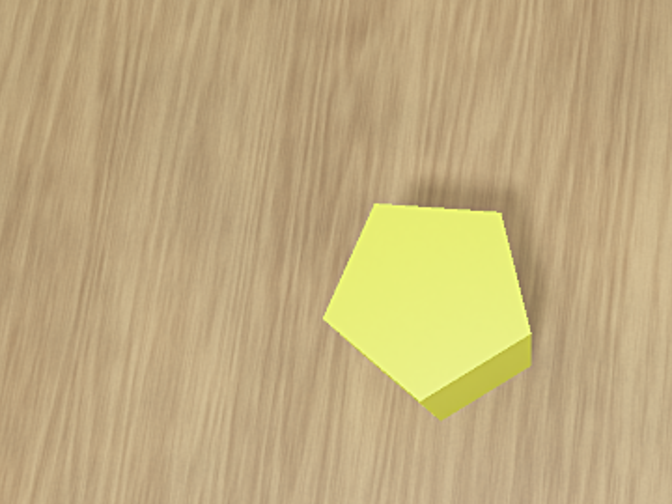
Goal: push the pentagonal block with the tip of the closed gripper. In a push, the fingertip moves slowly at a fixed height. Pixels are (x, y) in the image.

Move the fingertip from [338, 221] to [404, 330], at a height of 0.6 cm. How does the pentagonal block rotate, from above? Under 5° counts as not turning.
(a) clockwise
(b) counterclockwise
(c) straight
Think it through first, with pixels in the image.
In the image, it goes mostly down.
The center of mass is at [440, 314]. Projected to the push's height, it's at [446, 327].
The push's line passes left of the center of mass.
Pushing down, left of the center of mass, turns it counterclockwise.
Answer: b
